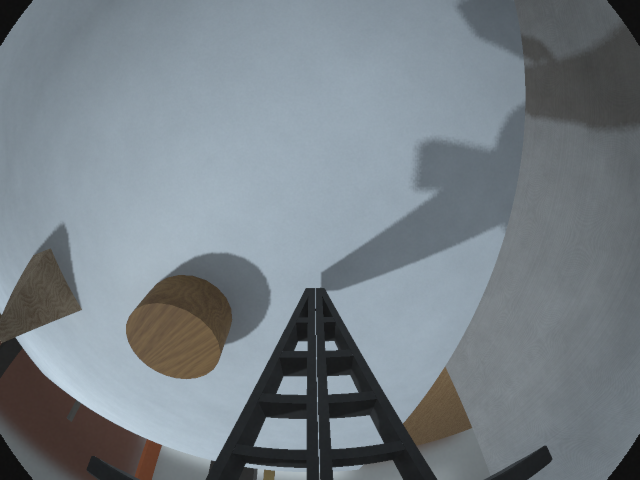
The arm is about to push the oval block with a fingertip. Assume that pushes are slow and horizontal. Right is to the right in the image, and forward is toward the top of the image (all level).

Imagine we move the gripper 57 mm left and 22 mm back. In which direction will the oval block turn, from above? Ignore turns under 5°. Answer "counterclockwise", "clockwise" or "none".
none
